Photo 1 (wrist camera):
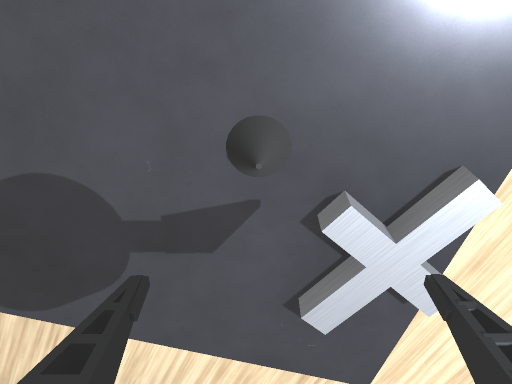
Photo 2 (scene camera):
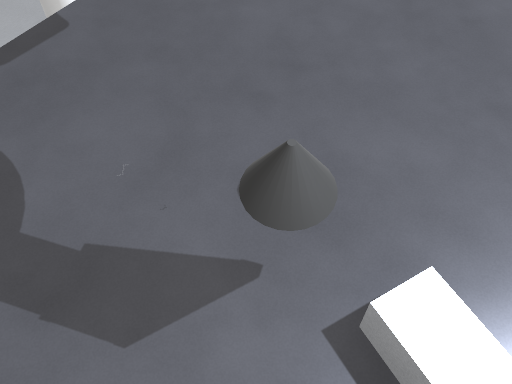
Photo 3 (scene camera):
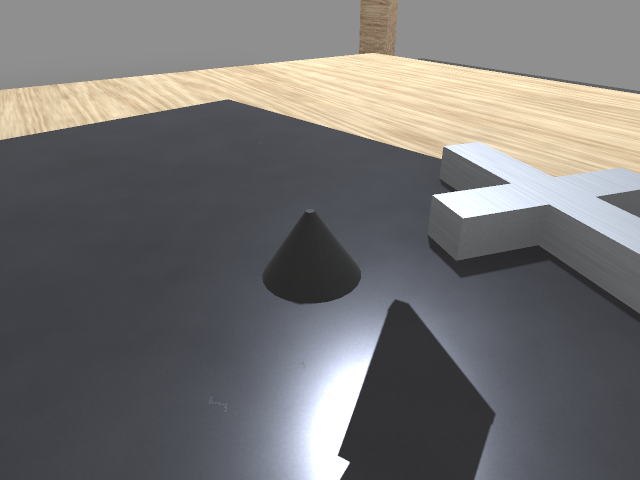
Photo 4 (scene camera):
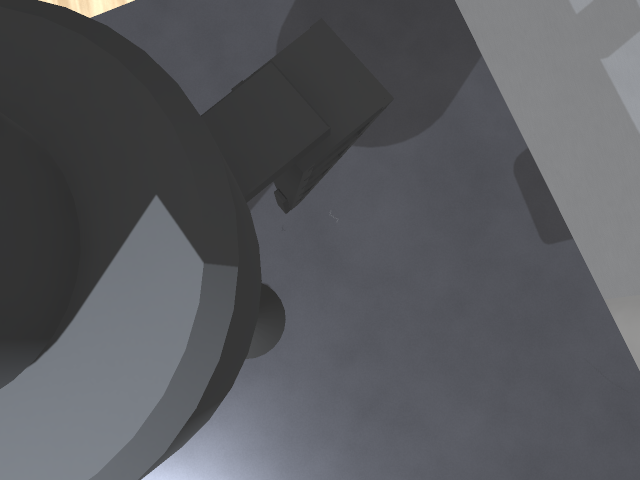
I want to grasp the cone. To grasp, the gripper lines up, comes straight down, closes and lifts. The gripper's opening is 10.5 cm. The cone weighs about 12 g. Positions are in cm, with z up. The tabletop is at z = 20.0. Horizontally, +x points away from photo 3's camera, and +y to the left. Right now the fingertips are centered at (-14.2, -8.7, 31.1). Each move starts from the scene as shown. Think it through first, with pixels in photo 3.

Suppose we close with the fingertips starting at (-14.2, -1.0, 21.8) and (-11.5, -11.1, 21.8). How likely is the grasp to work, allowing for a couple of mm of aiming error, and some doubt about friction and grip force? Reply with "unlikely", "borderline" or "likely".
Open fingertips: (156, 233) and (398, 202)
Their height above the table: 1.8 cm
Way in: clear.
Between the pads: nothing. They close 0.8 cm to the side of it.
Answer: unlikely

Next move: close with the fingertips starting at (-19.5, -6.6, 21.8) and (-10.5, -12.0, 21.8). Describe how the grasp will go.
Open fingertips: (288, 317) and (413, 194)
Their height above the table: 1.8 cm
Way in: clear.
Between the pads: nothing. They close 0.9 cm to the side of it.
Answer: The fingers miss it, and close on air.
